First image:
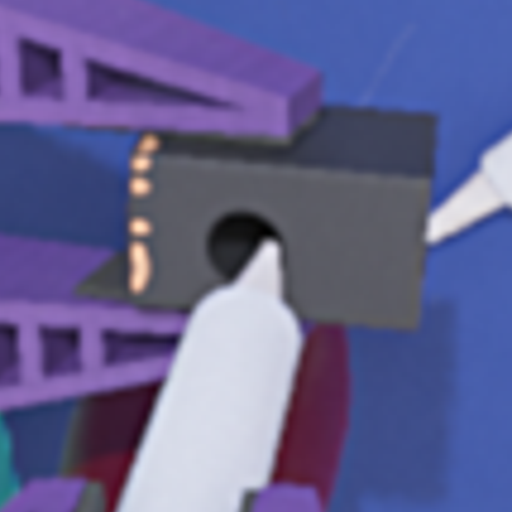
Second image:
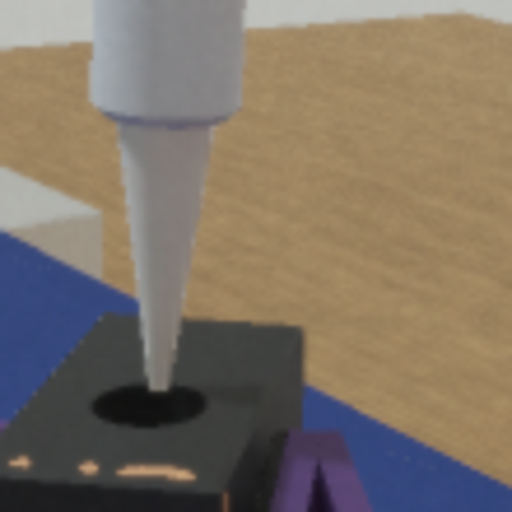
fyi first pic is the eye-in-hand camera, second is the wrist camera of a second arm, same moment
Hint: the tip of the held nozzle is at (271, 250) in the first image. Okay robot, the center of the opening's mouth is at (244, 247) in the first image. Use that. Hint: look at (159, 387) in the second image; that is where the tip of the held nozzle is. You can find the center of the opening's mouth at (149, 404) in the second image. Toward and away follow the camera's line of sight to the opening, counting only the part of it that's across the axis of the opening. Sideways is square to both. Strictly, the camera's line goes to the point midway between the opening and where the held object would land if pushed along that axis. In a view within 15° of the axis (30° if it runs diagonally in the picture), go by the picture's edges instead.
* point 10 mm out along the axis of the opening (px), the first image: (231, 278)
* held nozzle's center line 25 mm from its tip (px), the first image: (242, 341)
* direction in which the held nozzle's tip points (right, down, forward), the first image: [0.05, -0.41, 0.91]
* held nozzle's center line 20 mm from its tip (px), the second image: (165, 154)
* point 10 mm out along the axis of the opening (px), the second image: (148, 288)
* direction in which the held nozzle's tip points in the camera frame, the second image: [-0.07, 0.96, 0.28]
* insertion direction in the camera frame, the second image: [-0.03, 0.96, 0.28]
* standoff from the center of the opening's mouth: 0.0 cm
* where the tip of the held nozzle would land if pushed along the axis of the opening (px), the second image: (159, 389)
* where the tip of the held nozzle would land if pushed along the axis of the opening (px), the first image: (271, 249)
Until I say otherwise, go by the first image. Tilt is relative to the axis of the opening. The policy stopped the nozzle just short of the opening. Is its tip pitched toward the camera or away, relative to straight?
Its tip is pitched toward the camera.
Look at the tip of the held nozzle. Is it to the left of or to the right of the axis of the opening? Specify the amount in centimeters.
0.3 cm right
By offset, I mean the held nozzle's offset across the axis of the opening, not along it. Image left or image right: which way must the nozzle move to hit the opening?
Image left
